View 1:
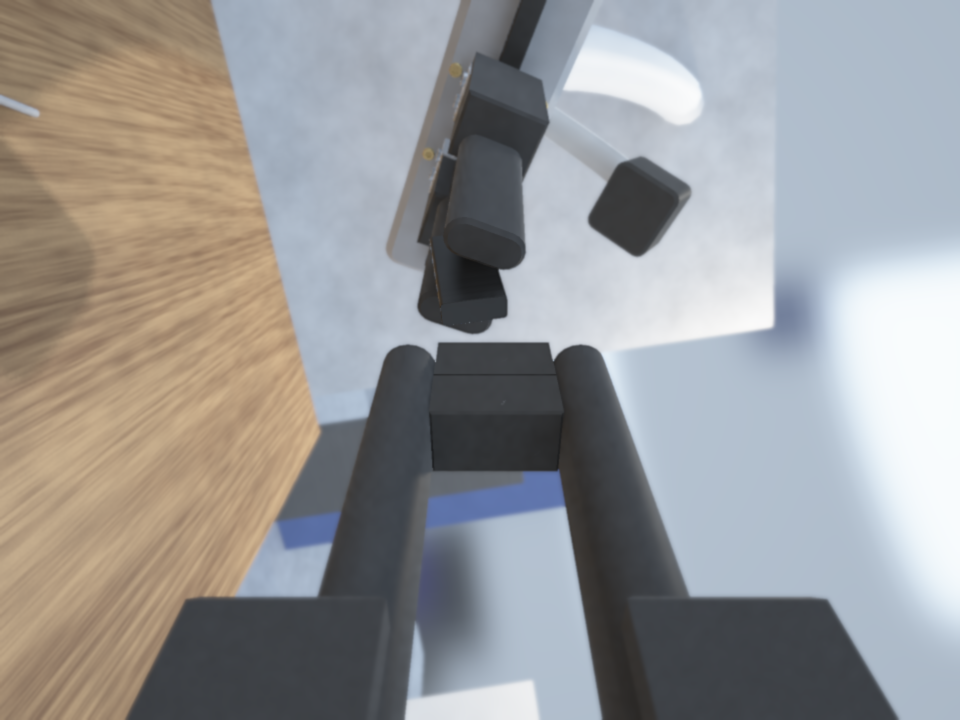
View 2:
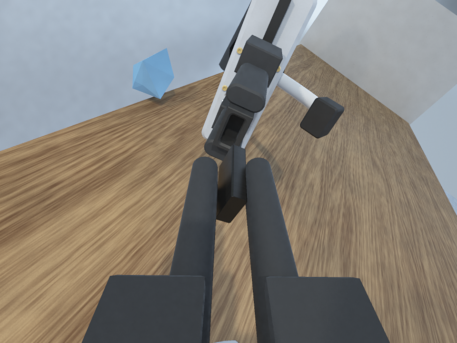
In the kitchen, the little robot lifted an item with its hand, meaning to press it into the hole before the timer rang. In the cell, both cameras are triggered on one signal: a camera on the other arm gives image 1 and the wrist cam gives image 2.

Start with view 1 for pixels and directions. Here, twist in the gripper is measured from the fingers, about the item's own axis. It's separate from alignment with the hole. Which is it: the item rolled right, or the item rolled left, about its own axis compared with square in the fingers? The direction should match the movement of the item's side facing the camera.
left
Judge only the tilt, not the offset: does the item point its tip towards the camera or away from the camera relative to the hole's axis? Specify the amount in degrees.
11° away
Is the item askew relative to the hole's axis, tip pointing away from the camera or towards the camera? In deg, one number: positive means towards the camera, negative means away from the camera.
-11
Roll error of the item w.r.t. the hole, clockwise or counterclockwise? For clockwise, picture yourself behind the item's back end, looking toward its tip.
clockwise
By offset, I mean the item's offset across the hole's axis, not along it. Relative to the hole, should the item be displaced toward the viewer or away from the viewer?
Away from the viewer
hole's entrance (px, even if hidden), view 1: (493,369)
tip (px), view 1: (474,311)
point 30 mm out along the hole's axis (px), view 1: (490,305)
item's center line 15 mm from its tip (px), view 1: (466,274)
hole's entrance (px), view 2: (231,131)
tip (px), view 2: (231,158)
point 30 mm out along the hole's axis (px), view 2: (221,160)
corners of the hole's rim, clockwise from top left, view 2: (231,114), (245,120), (232,148), (218,142)
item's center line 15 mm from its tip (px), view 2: (231,182)
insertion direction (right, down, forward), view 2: [0.15, -0.51, 0.84]
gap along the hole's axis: 17.8 mm
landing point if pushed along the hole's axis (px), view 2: (236,142)
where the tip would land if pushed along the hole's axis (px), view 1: (473,350)
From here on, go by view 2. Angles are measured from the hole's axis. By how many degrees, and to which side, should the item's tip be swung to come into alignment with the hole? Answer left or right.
10 degrees, right
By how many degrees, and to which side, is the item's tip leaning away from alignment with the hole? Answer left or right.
10 degrees, left
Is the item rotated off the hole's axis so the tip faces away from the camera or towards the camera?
towards
